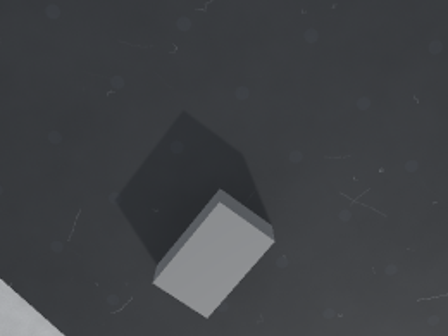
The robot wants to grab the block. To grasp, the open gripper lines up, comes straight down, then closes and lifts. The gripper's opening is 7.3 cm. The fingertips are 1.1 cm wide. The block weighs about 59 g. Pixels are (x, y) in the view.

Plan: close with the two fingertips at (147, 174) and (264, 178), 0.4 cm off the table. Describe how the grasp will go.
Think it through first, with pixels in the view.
Way in: clear.
Between the pads: nothing. They close 0.4 cm to the side of it.
Answer: The fingers miss it, and close on air.
